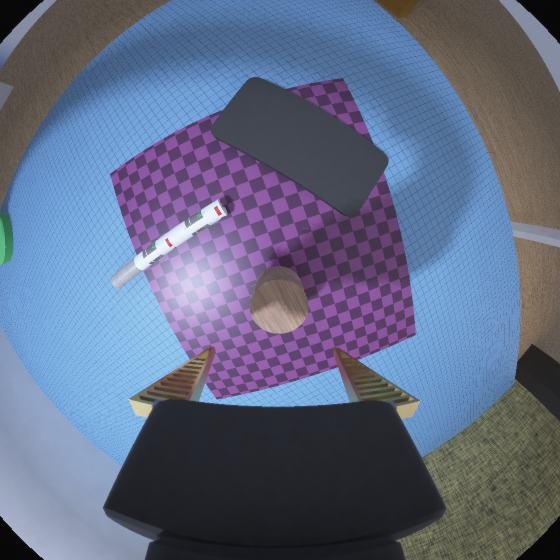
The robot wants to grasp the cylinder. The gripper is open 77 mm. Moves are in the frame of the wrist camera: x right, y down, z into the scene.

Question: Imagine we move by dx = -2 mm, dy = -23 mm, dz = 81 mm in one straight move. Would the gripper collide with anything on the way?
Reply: Yes

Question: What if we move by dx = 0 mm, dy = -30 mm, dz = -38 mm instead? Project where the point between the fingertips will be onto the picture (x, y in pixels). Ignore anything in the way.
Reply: [272, 315]

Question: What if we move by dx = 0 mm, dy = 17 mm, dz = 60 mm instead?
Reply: [276, 349]

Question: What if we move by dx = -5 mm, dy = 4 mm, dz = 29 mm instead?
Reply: [268, 345]

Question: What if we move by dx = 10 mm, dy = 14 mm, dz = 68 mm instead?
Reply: [286, 344]

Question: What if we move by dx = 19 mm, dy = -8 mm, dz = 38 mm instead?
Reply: [299, 327]

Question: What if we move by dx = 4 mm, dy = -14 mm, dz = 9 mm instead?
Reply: [280, 327]

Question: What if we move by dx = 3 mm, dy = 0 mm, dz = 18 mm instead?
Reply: [278, 344]

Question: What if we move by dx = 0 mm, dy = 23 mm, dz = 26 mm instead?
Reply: [275, 368]
